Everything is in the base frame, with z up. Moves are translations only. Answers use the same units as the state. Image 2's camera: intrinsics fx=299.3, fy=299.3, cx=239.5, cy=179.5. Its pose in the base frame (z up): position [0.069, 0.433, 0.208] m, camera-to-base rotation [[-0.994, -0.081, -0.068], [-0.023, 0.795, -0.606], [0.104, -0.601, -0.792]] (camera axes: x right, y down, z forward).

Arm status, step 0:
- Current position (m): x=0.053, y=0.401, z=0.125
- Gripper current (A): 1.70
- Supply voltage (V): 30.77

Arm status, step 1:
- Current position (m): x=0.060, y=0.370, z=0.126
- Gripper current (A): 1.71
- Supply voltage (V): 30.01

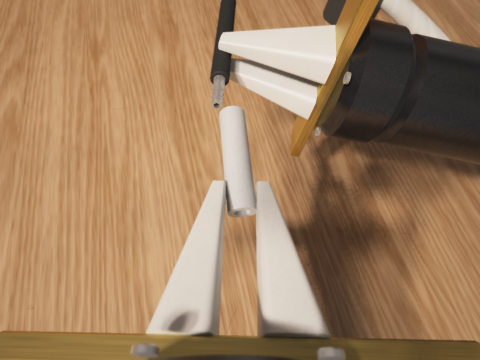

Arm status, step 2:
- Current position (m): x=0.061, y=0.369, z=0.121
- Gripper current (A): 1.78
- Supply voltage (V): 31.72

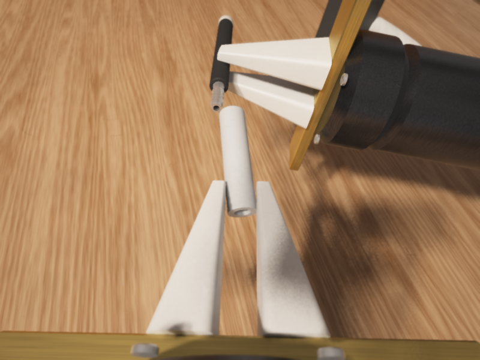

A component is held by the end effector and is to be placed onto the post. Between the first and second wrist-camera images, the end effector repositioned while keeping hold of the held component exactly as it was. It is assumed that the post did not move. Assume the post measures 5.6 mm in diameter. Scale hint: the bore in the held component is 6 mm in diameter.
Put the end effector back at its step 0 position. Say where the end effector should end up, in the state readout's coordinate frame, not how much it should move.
x=0.053, y=0.401, z=0.125
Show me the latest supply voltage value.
31.72 V
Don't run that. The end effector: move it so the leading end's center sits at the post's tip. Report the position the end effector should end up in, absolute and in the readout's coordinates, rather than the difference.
x=0.068, y=0.363, z=0.118
